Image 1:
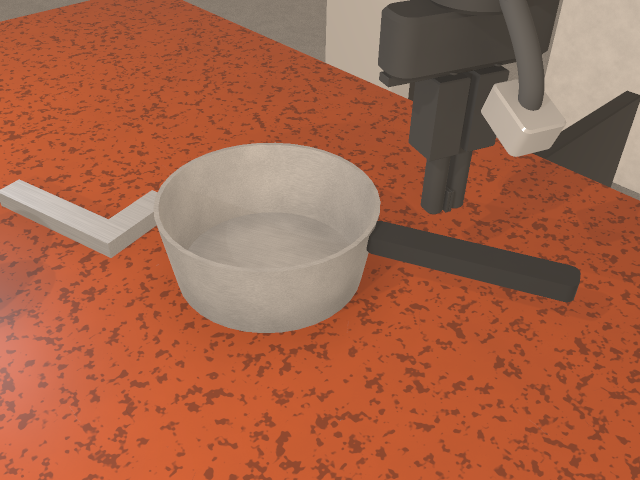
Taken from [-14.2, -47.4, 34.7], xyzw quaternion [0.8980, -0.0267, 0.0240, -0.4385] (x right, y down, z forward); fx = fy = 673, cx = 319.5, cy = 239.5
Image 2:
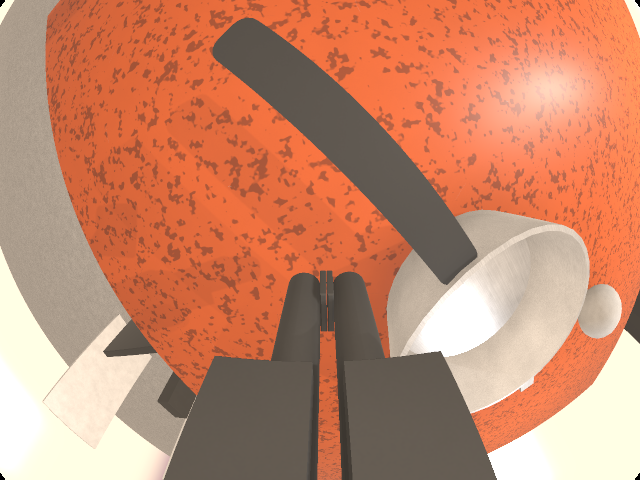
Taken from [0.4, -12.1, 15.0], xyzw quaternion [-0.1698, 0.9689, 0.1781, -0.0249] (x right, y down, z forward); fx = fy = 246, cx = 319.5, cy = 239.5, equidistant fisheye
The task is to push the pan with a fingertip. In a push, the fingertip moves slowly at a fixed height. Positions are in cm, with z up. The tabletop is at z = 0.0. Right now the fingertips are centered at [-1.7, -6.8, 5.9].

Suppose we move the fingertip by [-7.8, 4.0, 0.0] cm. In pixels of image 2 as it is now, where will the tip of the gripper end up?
[423, 372]

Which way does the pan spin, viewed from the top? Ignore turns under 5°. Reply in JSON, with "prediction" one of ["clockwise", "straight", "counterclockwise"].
{"prediction": "counterclockwise"}

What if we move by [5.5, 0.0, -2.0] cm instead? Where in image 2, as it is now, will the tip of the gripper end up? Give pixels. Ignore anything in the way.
[223, 232]

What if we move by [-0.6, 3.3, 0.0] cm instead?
[315, 342]

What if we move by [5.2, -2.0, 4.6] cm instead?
[152, 250]

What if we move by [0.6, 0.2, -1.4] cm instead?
[312, 272]

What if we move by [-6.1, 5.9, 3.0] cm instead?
[392, 428]

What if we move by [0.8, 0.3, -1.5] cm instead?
[309, 273]

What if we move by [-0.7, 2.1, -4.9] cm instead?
[325, 277]
